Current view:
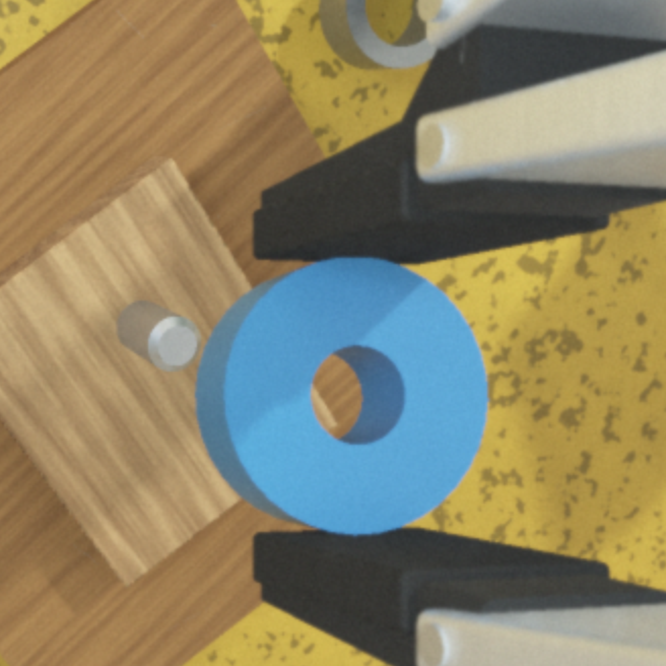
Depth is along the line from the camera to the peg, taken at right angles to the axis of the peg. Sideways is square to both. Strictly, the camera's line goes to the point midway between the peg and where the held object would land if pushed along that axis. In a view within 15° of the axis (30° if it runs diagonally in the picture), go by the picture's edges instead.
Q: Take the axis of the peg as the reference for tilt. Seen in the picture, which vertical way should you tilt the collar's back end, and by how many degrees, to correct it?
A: Down, 11.5°
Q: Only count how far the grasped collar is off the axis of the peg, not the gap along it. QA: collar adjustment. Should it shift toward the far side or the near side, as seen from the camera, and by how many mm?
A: Far side, 4.7 mm
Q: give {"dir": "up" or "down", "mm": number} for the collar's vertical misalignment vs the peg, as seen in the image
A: {"dir": "up", "mm": 3.3}
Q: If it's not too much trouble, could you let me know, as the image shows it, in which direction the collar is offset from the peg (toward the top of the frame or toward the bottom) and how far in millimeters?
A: Toward the top of the frame, 3.3 mm
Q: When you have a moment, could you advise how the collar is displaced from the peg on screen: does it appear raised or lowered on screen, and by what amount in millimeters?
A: Raised, 3.3 mm
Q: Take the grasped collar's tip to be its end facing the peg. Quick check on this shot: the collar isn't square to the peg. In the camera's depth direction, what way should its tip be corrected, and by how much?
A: Toward the camera, 11.6°
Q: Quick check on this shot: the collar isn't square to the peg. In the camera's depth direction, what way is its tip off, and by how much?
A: Away from the camera, 11.6°
